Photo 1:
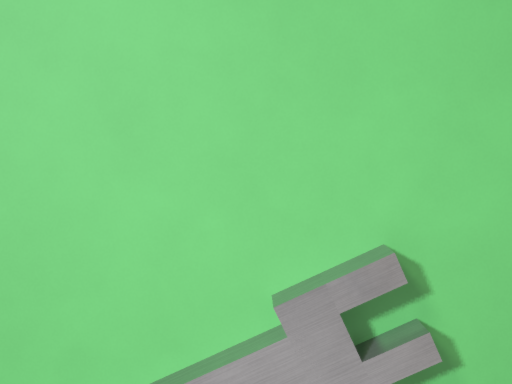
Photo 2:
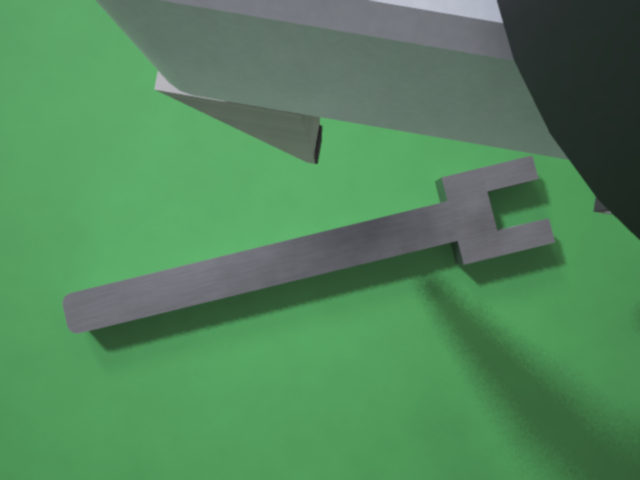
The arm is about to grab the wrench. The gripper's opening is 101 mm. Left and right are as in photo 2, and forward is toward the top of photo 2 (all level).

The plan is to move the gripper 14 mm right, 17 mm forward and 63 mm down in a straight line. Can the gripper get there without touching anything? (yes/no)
no
